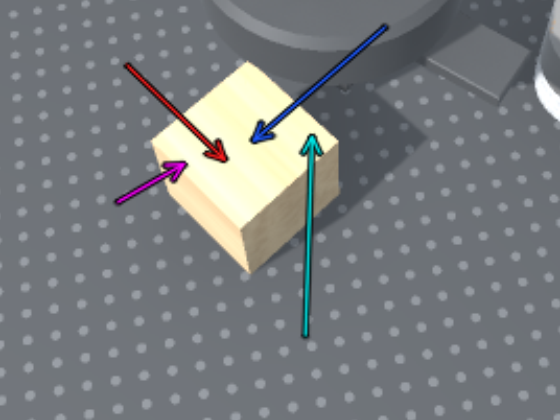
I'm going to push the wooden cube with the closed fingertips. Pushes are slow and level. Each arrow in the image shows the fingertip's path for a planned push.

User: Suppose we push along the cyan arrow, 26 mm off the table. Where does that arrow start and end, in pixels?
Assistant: From (305, 335) to (312, 136)

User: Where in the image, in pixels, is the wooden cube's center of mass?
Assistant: (249, 168)

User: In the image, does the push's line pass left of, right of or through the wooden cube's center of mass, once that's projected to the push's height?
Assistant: Right of it

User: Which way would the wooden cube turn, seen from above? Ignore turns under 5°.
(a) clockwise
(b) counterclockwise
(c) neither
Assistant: b
